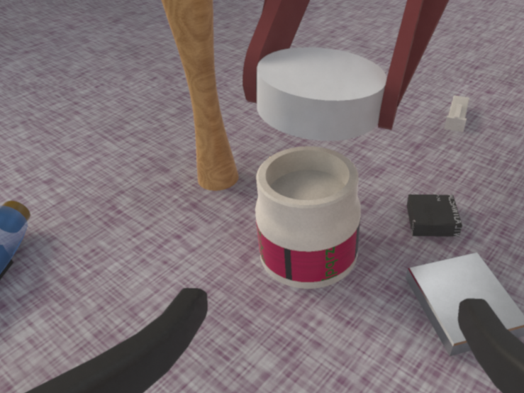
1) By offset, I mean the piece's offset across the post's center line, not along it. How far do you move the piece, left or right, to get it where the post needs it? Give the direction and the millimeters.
4.3 mm left
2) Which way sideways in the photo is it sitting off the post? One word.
right
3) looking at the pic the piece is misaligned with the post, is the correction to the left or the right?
to the left
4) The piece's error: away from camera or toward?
Away from the camera.
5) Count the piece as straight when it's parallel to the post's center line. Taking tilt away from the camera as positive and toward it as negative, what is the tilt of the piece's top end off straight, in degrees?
+2.3°
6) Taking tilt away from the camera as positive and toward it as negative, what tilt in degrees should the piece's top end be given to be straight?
-2.3°
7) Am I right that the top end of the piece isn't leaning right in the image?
No
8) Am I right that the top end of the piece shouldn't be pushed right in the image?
Yes
